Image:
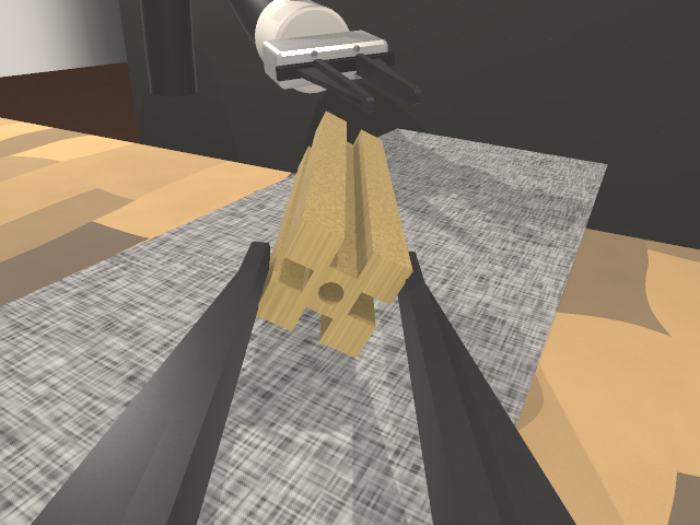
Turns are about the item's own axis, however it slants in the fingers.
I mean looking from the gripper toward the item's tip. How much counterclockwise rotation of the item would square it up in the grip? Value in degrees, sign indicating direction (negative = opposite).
23.5
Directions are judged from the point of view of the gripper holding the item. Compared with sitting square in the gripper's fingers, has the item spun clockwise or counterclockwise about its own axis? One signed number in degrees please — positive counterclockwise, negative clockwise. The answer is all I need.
-23.5
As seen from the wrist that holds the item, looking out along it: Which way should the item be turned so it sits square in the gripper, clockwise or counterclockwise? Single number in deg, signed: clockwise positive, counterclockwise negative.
-23.5
